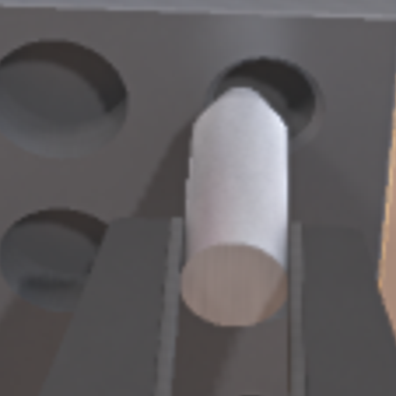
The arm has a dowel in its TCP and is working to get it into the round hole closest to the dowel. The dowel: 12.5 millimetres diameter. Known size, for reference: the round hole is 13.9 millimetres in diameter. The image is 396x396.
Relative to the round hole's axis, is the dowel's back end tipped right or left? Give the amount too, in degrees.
0 degrees
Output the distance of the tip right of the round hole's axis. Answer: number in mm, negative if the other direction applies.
-3.2
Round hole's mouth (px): (264, 108)
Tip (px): (240, 107)
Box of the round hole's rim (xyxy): [213, 65, 315, 149]
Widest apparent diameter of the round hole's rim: 102 px
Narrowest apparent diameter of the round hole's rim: 85 px
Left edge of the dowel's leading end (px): (217, 106)
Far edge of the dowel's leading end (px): (240, 126)
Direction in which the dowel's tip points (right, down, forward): [0.06, -0.51, 0.86]
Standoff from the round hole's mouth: 0.2 mm
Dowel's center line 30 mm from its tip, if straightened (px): (235, 248)
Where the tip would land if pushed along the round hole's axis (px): (240, 106)
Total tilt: 0 degrees
